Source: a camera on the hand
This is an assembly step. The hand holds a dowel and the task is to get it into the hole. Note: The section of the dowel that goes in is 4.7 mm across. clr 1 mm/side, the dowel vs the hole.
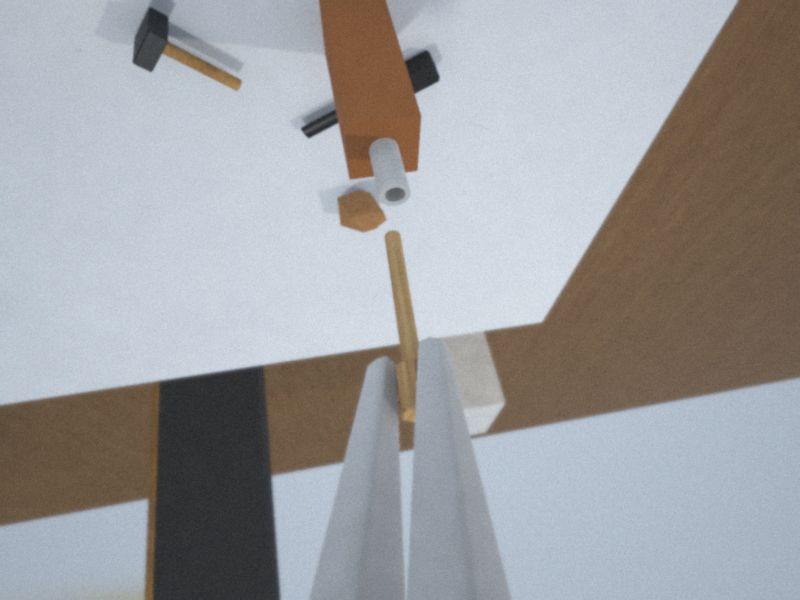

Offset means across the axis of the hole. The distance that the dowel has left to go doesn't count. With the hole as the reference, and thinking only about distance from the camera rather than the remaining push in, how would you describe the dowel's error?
Closer to the camera than the target

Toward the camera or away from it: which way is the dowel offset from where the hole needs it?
Toward

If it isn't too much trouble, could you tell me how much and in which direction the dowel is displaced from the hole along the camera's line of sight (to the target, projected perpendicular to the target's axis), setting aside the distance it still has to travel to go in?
7.3 mm toward the camera

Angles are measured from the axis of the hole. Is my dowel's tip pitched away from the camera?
Yes.

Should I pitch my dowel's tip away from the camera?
No.

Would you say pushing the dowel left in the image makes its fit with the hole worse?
Yes

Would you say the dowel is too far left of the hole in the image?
Yes

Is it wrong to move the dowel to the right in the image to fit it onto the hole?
No

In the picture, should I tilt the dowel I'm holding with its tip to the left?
Yes

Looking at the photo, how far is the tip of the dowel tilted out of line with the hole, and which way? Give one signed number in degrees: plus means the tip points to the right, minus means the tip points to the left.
3°

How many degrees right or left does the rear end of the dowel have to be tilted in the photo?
3° right.
